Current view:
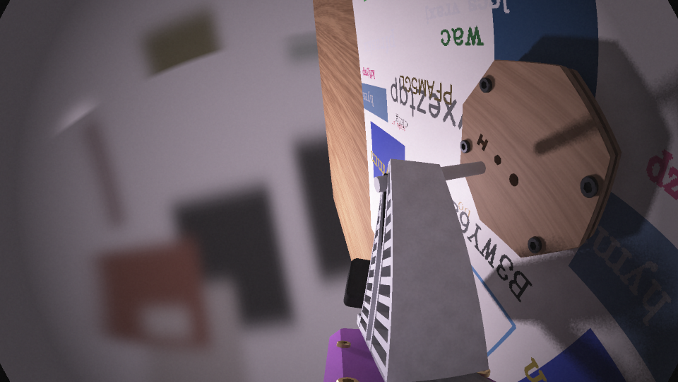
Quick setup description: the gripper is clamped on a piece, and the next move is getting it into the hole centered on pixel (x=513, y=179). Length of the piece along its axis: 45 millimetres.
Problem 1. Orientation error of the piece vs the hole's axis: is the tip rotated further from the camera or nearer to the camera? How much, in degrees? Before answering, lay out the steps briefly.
If it were straight, the piece would be seen about 49° from end-on
It's seen about 44° from end-on
Its tail end leans 49 - 44 = 5° nearer to the camera, so its tip points further from the camera
So: Further, 5°
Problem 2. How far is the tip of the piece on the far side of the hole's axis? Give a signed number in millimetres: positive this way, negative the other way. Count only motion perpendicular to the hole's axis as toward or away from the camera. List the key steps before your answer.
Tip at x=481, y=167, hole at x=513, y=179
Gap along the axis ≈ 14.4 mm
Pushed straight in, it lands at x=504, y=162
Its miss has a component of 5.2 px further from the camera
Scale that way ≈ 1.64 px/mm
Offset = 5.2 / 1.64 = 3.2 mm
So: 3.2
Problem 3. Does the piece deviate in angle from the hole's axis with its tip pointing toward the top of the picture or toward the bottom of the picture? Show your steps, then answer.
Tip at x=481, y=167
30 mm back along its center line: x=419, y=177
If it were straight, that would be at x=416, y=181
The difference has a component of 2.7 px toward the top of the picture
At about 2.99 px/mm, that's 2.7 / 2.99 = 0.9 mm
Its tail end leans asin(0.9 / 30) = 2° that way, so its tip points toward the bottom of the picture
So: Down
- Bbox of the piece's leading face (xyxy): [477, 161, 485, 173]
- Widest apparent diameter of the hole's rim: 13 px
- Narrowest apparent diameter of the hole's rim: 9 px
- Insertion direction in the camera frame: [0.97, -0.20, 0.11]
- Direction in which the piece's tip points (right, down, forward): [0.97, -0.16, 0.19]
